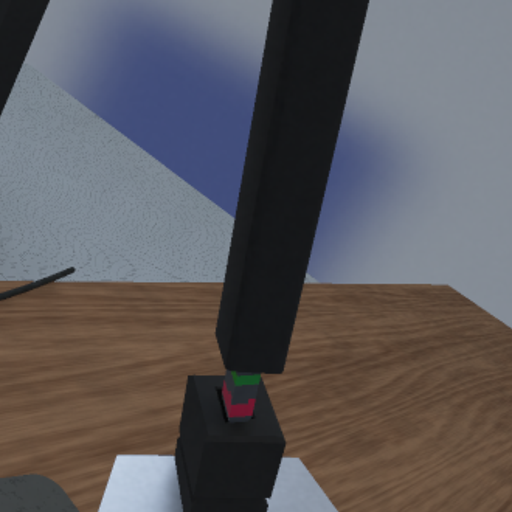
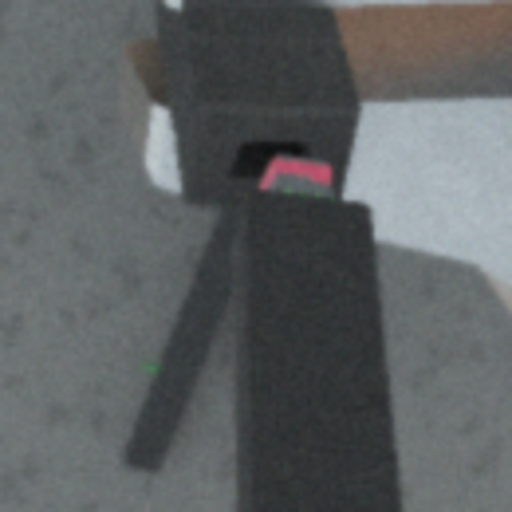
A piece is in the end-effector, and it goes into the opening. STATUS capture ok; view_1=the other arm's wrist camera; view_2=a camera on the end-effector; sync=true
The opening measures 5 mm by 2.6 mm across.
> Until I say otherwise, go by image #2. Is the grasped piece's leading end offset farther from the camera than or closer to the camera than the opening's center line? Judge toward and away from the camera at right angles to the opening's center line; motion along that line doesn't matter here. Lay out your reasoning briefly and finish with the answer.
Image #2: leading end at (297, 169), opening at (271, 161)
Image #1: leading end at (235, 412), opening at (235, 404)
Let g be the gap along the axis, d the offset away from image #2's camera, and s the offset to the right in image #2
s ≈ 1.4 mm
In image #2 it looks 0.9 mm out along the axis: 0.58 g + 0.82 d - 0.01 s = 0.9
In image #1 it looks -0.7 mm out along the axis: 0.8 g - 0.37 d - 0.48 s = -0.7
Solving: g = 0.4 mm, d = 0.9 mm
Final answer: farther

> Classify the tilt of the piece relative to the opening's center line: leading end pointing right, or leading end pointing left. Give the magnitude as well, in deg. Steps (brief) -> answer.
Leading end at (297, 169)
20 mm back along its center line: (310, 379)
If it were straight, that would be at (347, 385)
The difference has a component of 34.9 px left
At about 19.29 px/mm, that's 34.9 / 19.29 = 1.8 mm
Its tail end leans asin(1.8 / 20) = 5° that way, so its leading end points right
Final answer: 5 degrees right

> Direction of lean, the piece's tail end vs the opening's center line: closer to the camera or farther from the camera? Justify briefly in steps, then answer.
If it were straight, the piece would be seen about 36° from end-on
It's seen about 33° from end-on
Its tail end leans 36 - 33 = 3° closer to the camera, so its leading end points farther from the camera
Final answer: closer
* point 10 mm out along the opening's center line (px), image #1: (255, 312)
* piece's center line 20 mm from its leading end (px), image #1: (279, 195)
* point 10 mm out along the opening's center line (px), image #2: (293, 262)
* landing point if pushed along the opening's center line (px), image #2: (297, 166)
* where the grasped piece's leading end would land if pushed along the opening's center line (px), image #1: (235, 415)

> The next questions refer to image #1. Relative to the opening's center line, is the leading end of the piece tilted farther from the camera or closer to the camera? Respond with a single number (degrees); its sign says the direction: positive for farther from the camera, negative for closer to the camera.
-6

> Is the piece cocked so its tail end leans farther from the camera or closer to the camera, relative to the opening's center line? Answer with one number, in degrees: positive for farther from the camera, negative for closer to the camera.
6

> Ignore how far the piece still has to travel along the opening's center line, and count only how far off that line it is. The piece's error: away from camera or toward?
Toward the camera.

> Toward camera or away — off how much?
1.6 mm toward the camera.
